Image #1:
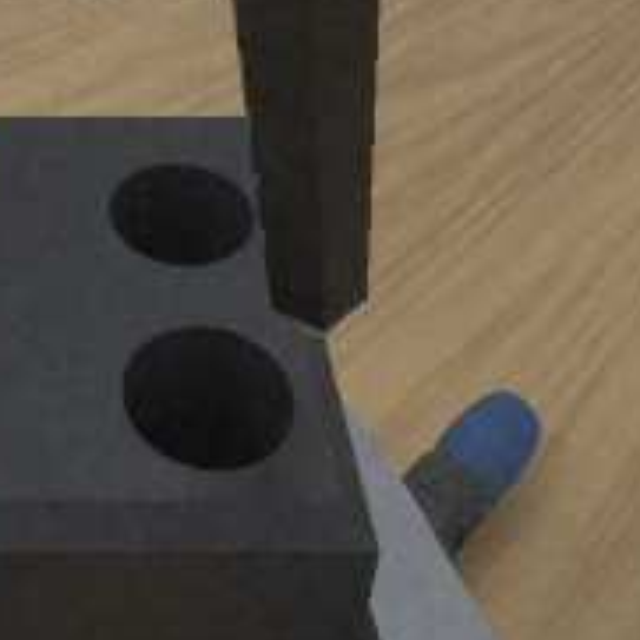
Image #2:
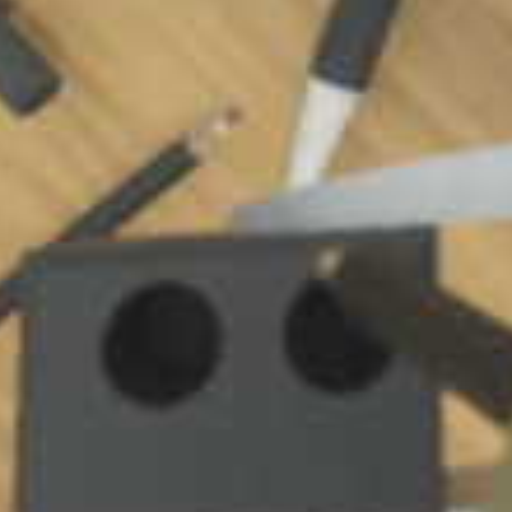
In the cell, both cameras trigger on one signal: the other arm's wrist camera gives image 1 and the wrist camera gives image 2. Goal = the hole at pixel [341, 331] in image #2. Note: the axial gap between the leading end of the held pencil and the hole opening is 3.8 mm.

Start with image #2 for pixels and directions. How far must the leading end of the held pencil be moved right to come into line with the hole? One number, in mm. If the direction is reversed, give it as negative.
2.6
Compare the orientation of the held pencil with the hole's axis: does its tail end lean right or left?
right
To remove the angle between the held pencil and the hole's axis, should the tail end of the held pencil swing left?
yes
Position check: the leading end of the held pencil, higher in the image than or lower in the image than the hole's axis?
higher
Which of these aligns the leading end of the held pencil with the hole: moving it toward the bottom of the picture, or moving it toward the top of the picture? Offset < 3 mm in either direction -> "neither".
down
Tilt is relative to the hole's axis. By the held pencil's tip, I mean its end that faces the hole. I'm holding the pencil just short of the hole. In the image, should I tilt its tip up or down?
Down
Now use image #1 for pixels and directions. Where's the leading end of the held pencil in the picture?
(317, 338)
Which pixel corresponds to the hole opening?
(207, 394)
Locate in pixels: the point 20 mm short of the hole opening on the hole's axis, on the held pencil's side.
(226, 199)
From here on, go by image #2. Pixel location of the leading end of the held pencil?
(320, 254)
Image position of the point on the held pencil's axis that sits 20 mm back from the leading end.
(385, 297)
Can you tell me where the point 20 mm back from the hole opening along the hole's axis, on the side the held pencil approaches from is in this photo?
(333, 349)
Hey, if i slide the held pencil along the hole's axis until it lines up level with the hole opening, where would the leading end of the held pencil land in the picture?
(322, 253)
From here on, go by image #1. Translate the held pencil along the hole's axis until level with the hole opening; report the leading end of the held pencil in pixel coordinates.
(312, 371)
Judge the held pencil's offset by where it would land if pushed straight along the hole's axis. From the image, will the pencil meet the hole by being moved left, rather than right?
Yes
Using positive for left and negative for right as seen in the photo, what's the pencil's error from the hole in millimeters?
-7.7 mm
